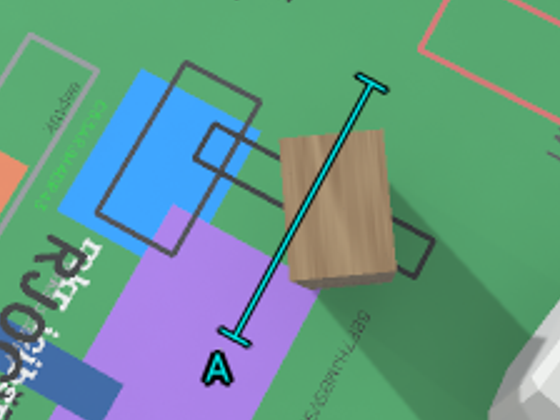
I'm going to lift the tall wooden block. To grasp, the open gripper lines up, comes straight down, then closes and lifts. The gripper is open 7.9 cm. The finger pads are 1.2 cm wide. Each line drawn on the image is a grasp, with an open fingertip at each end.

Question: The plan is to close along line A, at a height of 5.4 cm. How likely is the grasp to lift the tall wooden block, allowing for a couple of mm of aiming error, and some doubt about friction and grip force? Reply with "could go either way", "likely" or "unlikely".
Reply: unlikely
